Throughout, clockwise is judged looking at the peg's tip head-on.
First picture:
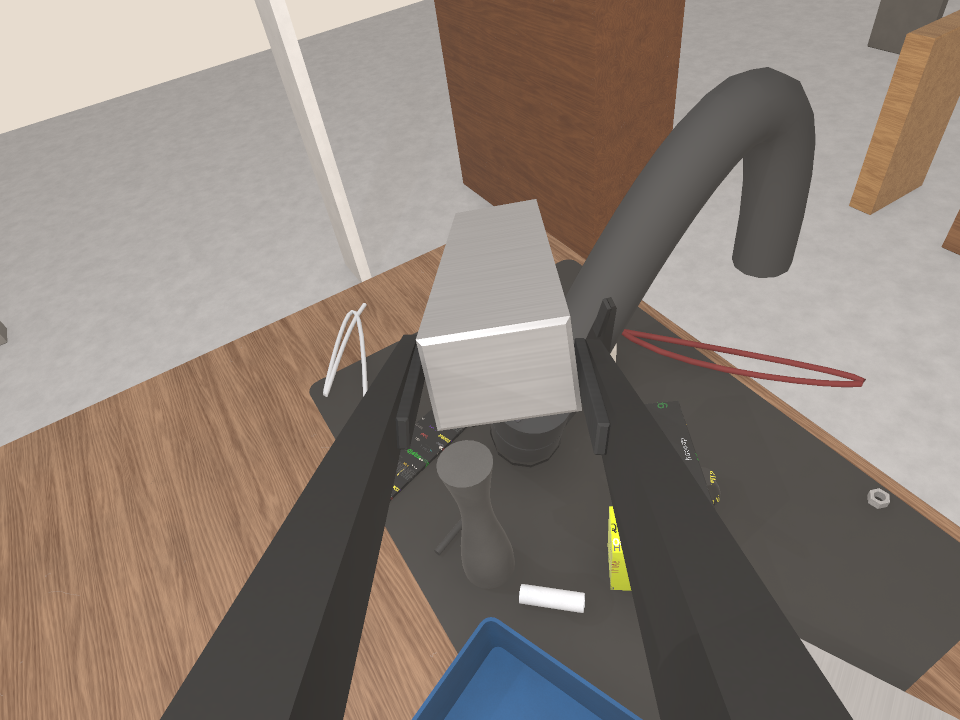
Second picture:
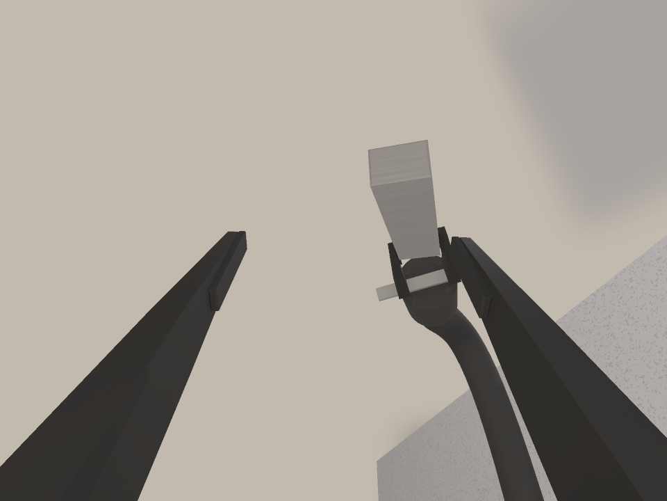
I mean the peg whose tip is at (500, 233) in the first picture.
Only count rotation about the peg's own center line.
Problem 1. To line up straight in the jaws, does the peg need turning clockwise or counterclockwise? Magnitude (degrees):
counterclockwise, 11°
